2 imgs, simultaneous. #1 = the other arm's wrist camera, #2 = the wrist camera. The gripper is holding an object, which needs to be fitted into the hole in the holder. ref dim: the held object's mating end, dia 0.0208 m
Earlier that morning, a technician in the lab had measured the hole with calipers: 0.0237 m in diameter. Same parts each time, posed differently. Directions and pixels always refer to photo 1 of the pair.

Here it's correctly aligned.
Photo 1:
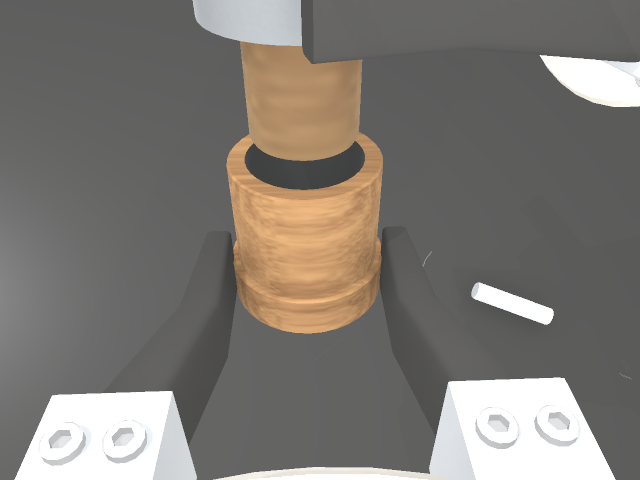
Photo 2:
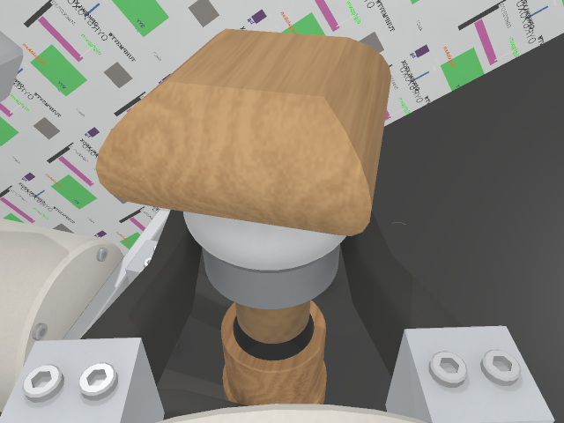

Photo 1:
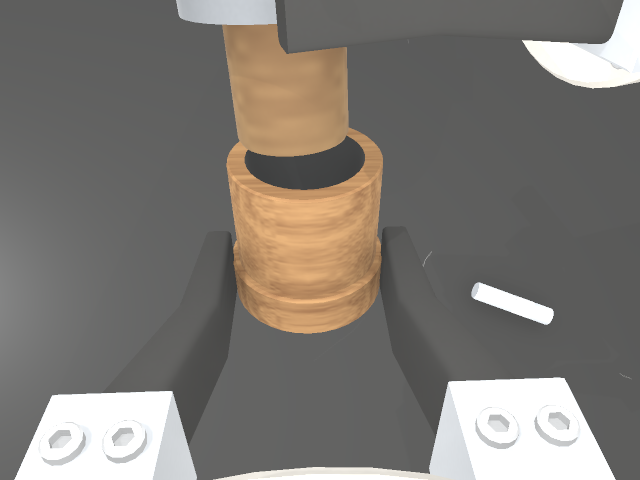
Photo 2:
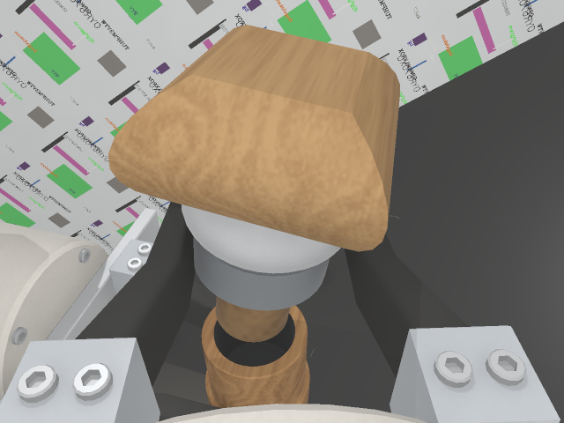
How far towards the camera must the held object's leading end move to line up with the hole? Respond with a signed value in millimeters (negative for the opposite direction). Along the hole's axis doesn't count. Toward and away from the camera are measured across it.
-1.2
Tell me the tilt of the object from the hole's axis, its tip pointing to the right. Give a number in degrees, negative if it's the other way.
2.3
